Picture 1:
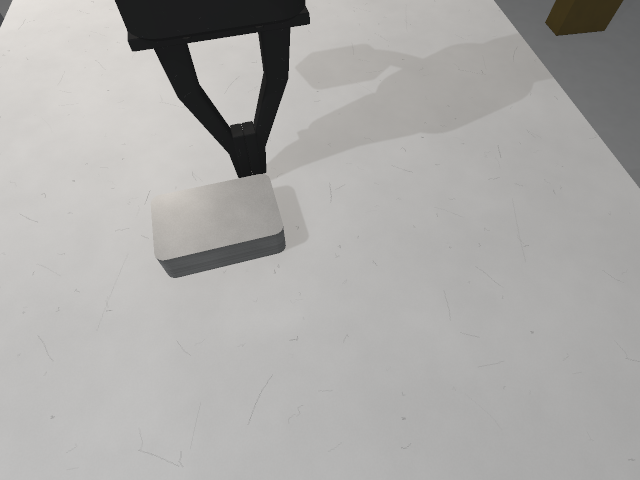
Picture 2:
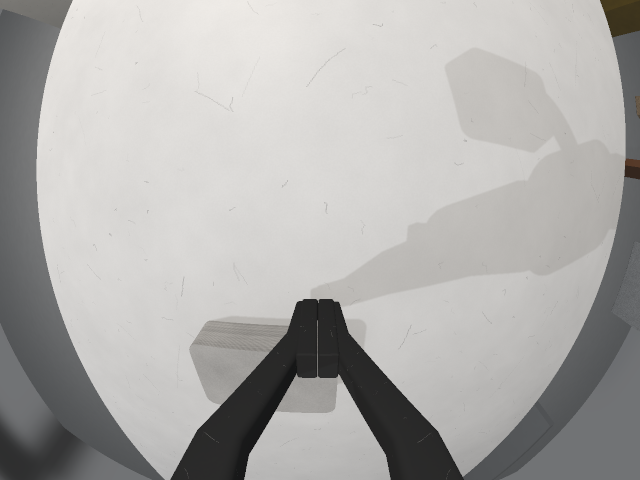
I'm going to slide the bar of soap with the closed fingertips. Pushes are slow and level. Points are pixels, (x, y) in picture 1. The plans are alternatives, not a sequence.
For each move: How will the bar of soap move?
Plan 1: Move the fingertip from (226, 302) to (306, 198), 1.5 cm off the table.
It slides, and turns counterclockwise by about 25° (seen from above).
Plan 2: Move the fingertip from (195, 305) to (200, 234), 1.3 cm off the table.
It slides, and turns clockwise by about 10° (seen from above).
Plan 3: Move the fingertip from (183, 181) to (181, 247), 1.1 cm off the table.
It slides, and turns counterclockwise by about 40° (seen from above).
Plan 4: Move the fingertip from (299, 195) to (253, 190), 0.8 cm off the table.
It slides, and turns counterclockwise by about 20° (seen from above).
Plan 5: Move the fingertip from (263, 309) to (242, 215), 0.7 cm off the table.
It slides, and turns counterclockwise by about 25° (seen from above).
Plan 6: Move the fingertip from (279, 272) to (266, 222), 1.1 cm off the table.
It slides, and turns counterclockwise by about 25° (seen from above).
